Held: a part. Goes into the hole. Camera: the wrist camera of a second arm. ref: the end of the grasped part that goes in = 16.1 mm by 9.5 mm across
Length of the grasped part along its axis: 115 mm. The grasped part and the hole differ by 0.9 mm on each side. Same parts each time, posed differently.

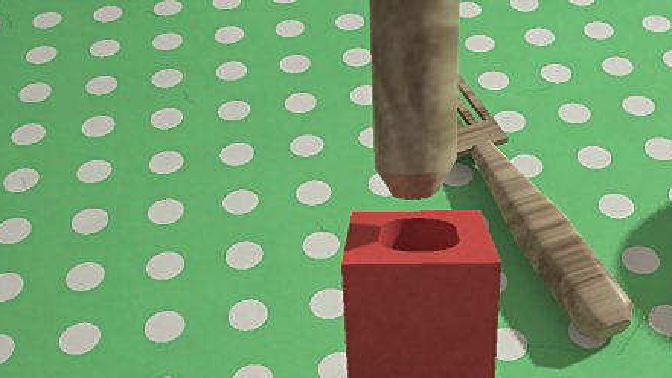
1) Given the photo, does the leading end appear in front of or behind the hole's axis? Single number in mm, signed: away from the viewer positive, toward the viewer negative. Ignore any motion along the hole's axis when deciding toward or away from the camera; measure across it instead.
2
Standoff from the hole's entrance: 5 mm

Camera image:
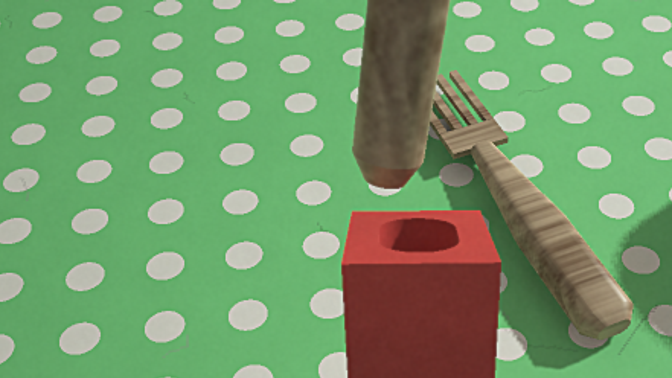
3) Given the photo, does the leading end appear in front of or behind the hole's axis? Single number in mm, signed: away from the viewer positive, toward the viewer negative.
1
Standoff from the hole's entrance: 8 mm

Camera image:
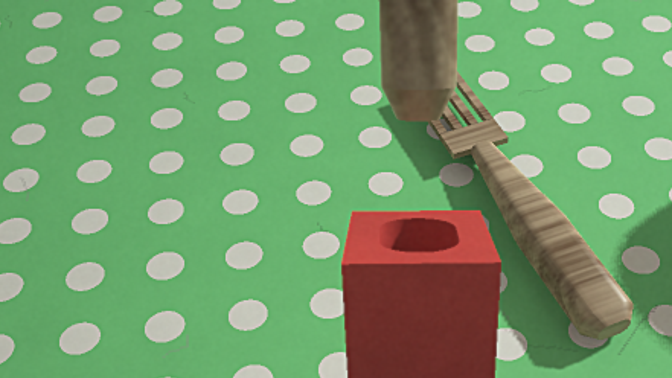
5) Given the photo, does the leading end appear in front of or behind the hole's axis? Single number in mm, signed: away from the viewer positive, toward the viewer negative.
0
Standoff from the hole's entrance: 16 mm

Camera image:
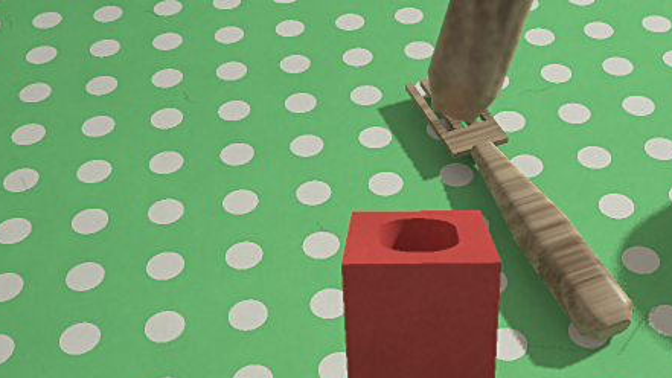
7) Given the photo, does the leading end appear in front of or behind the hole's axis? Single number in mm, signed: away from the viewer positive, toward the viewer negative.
1
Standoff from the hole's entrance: 16 mm

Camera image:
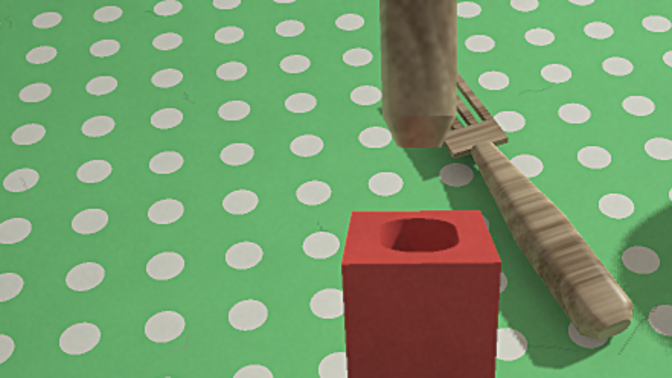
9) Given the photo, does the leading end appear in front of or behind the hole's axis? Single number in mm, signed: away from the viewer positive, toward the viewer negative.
5
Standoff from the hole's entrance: 11 mm

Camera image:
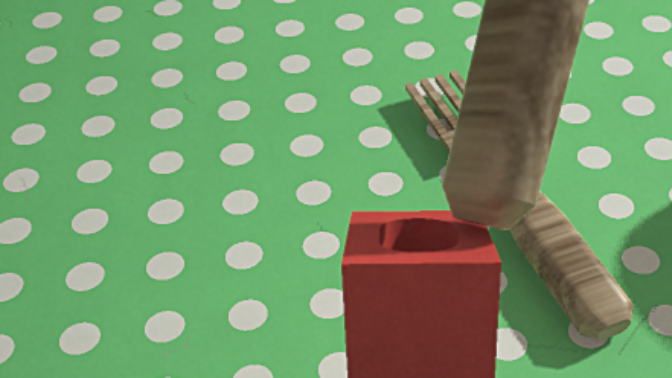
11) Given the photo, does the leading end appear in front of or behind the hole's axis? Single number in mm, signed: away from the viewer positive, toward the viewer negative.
1
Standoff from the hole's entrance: 1 mm

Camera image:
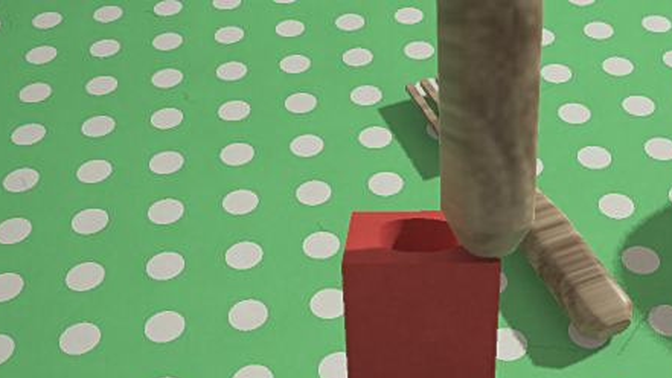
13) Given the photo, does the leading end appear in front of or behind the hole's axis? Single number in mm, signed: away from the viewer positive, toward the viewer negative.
-10
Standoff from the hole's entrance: 1 mm

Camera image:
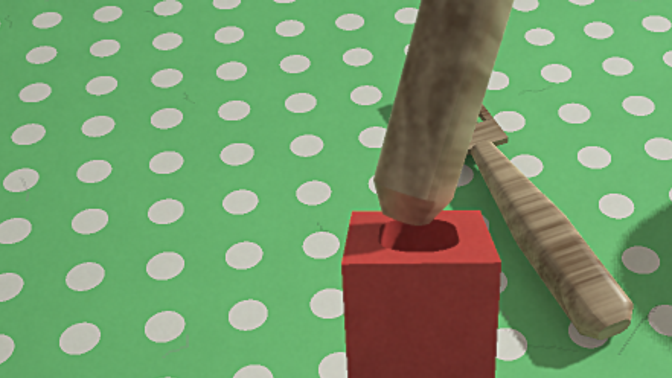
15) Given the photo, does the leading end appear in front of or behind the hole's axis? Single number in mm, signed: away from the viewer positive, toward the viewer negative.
0
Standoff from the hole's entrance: 2 mm
